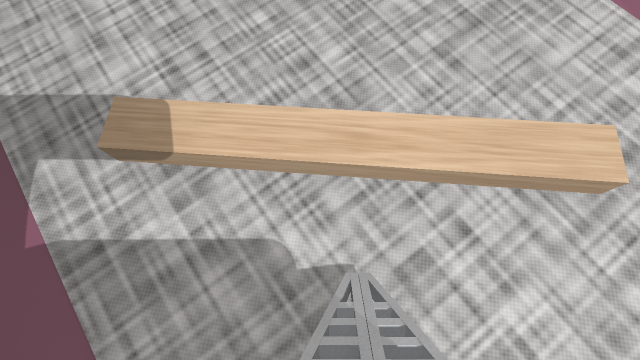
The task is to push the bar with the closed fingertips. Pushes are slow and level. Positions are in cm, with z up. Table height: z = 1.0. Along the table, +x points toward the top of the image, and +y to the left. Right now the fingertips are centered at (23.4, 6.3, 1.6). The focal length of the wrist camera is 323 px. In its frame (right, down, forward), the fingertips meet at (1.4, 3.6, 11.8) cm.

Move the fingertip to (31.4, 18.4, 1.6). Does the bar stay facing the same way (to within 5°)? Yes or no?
No
